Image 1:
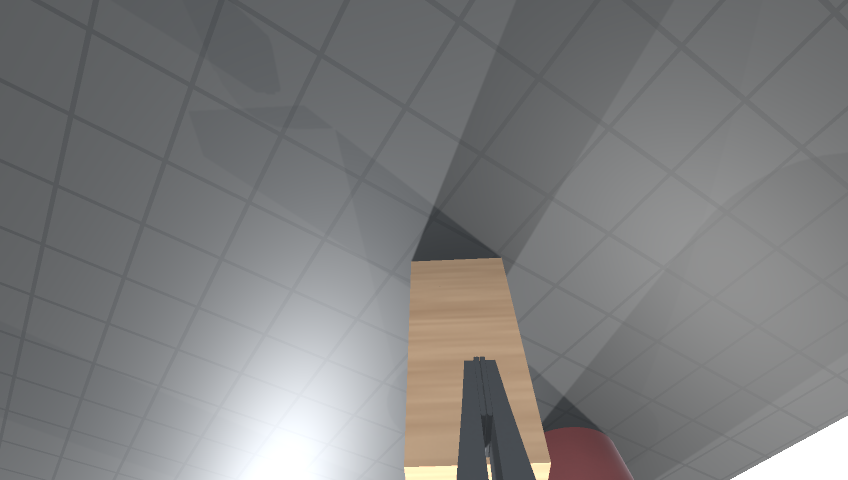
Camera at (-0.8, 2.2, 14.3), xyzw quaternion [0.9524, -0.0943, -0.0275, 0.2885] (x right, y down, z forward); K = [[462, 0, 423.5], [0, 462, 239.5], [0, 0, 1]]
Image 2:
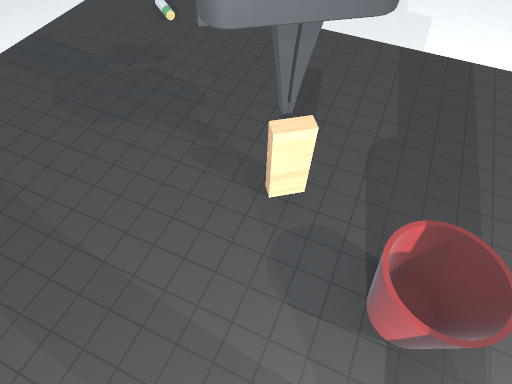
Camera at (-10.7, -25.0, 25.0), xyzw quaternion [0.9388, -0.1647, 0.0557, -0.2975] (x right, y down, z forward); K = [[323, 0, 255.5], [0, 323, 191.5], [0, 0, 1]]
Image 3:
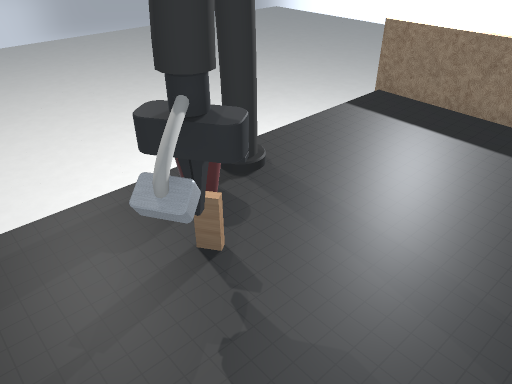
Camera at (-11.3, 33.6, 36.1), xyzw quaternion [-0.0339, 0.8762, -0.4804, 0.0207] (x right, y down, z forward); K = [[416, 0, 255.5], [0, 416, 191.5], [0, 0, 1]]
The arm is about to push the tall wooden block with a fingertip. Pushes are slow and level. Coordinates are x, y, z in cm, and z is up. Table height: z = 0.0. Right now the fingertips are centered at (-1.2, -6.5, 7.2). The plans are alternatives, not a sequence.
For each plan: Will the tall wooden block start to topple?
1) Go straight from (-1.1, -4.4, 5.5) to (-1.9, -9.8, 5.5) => Yes.
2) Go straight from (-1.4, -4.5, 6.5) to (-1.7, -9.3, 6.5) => Yes.
